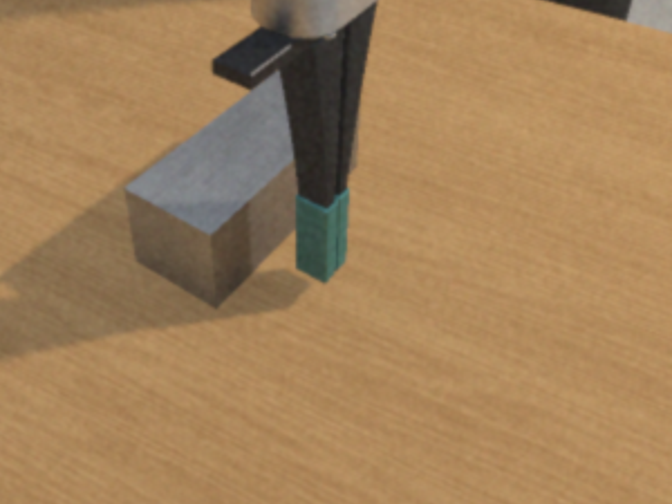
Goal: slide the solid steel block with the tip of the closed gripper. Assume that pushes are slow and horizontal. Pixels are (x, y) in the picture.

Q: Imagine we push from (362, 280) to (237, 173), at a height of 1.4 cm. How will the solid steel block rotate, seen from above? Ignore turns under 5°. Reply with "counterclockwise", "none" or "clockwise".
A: none
